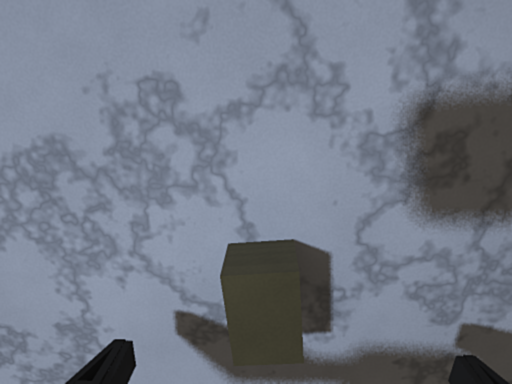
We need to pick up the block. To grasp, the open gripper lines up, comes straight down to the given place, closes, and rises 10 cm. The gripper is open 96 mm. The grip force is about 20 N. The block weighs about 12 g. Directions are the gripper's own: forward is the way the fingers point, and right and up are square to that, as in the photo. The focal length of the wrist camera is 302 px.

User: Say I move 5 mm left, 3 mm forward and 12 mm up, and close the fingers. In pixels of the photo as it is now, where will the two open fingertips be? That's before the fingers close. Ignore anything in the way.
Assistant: [118, 313] and [436, 327]

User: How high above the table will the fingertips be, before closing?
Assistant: 16 mm

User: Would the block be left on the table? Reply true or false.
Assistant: false

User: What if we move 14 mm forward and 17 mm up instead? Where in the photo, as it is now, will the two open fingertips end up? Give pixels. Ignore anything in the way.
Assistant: [147, 277] and [438, 289]
